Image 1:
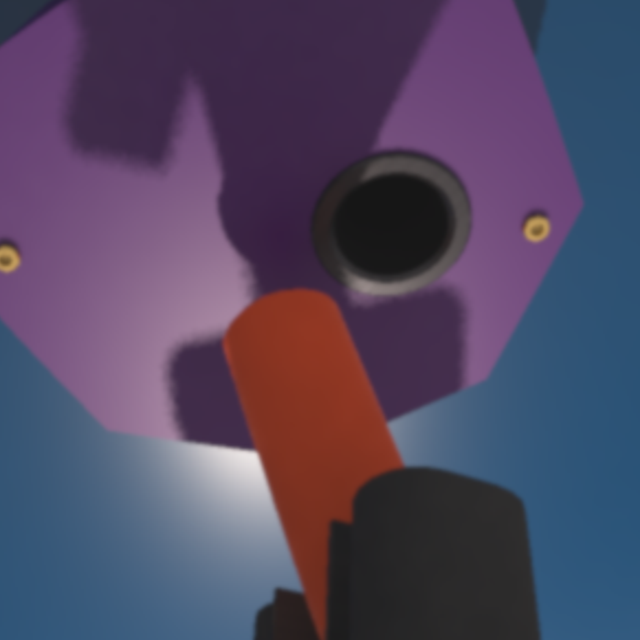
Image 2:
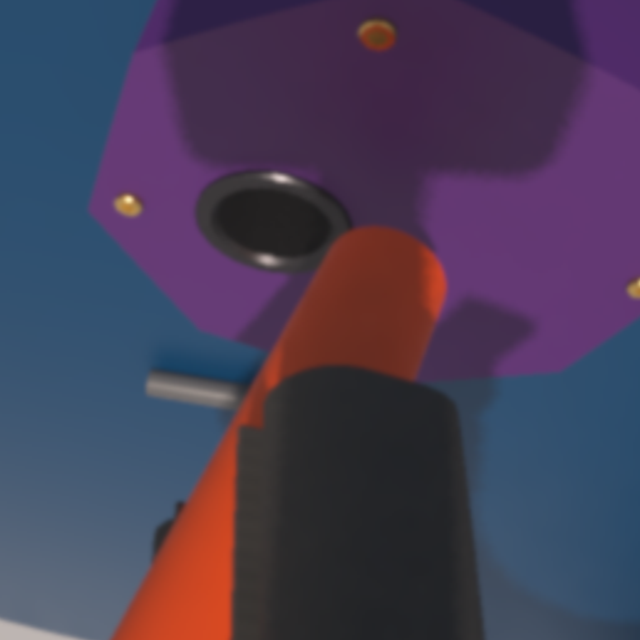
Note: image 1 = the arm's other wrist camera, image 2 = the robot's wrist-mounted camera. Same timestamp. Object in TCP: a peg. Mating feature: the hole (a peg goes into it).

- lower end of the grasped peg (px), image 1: (279, 323)
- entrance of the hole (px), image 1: (393, 229)
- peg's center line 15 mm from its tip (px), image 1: (310, 409)
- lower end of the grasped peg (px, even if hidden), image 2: (387, 273)
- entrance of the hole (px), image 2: (272, 228)
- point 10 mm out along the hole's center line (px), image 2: (260, 283)
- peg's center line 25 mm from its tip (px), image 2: (329, 397)
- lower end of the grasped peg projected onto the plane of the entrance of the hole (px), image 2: (394, 212)
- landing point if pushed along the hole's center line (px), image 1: (276, 283)
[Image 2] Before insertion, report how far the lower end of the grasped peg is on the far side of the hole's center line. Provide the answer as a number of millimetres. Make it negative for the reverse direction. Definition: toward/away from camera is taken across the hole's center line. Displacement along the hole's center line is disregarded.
-8.8
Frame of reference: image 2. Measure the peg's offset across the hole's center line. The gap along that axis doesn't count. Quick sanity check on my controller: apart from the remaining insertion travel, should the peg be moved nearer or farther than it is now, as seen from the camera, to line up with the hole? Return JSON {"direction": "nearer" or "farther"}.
{"direction": "farther"}
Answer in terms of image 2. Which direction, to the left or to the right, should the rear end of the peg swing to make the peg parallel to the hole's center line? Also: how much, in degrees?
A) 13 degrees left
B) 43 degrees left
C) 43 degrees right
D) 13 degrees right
D
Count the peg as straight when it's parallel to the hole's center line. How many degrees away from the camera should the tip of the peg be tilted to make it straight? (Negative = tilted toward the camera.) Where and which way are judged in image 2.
-16°
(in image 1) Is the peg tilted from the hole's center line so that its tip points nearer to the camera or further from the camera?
nearer
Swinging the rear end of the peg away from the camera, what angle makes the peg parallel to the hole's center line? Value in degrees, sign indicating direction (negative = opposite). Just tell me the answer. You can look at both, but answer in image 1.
-19
